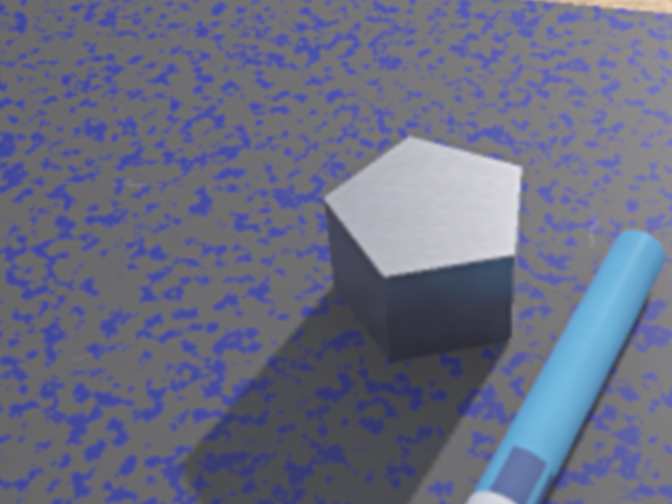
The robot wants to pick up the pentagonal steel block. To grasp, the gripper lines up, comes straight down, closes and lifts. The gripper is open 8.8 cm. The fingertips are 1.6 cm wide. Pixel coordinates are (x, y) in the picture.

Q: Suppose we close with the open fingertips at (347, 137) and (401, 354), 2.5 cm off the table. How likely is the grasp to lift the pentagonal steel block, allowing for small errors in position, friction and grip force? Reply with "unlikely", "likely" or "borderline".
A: borderline
